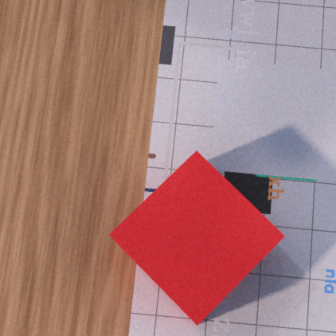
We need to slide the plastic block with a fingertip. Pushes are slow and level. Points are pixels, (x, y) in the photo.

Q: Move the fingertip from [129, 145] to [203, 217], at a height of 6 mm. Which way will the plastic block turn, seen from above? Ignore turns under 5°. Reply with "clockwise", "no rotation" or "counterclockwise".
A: clockwise
